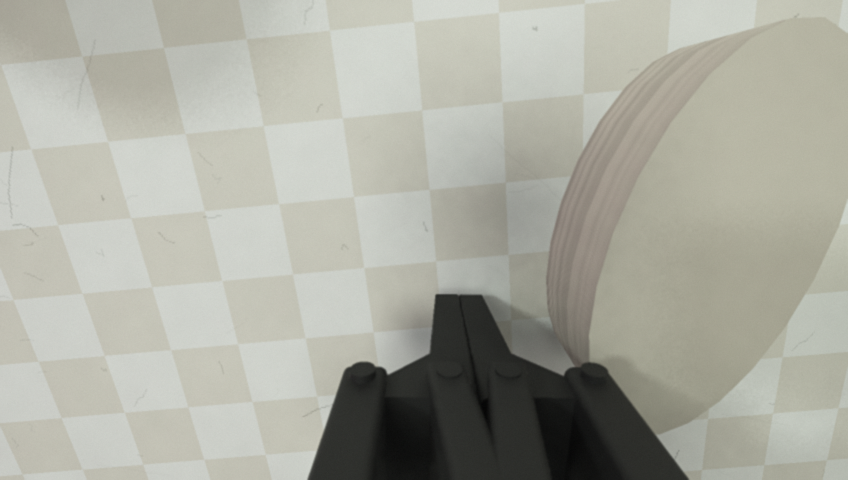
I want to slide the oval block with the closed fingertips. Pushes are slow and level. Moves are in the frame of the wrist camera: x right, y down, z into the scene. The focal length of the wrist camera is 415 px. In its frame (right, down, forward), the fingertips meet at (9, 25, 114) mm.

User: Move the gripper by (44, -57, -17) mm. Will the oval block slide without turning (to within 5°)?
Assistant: No.
